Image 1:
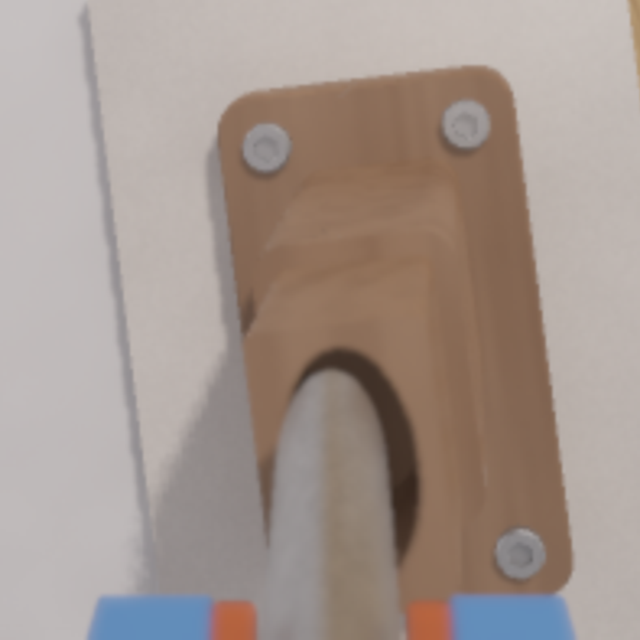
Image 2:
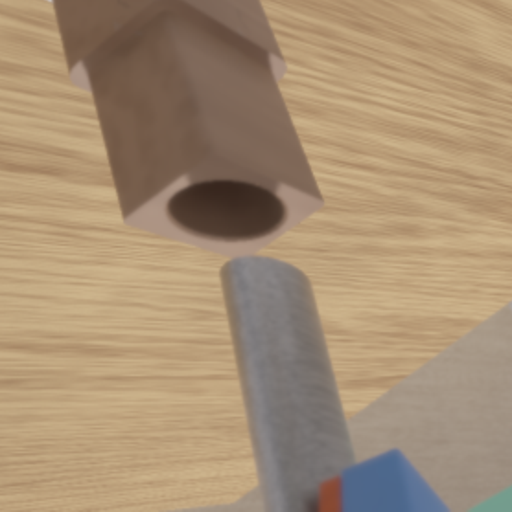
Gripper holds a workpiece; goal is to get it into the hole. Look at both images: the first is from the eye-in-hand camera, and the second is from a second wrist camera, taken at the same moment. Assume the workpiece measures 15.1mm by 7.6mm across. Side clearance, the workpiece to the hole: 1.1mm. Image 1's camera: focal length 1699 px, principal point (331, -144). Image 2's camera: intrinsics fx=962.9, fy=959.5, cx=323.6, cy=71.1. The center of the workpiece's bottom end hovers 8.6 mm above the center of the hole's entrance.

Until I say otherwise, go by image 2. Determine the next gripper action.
Swing the workpiece's rear end 6° to the right, pivoting on its tip. Twist it 7° anticlockwise, as seen from its rear end. Move the workpiece 1.5 mm to the left and 1.7 mm toward the viewer. Then guide it straight in.
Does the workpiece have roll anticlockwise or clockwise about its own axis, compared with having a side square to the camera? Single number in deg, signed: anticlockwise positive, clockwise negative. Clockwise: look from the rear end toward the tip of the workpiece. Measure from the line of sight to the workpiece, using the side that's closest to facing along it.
+26
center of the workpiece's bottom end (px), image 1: (331, 481)
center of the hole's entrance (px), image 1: (350, 470)
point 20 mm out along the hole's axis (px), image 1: (327, 583)
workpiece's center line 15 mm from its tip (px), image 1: (331, 585)
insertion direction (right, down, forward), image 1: [0.08, 0.02, 1.00]
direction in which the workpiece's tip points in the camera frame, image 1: [0.00, -0.04, 1.00]
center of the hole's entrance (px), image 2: (229, 212)
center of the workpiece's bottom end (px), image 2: (267, 281)
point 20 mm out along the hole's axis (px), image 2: (283, 379)
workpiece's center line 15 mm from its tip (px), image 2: (297, 417)
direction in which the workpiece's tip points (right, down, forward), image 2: [-0.23, -0.76, 0.60]
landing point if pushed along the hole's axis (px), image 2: (244, 215)
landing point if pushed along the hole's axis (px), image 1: (341, 439)
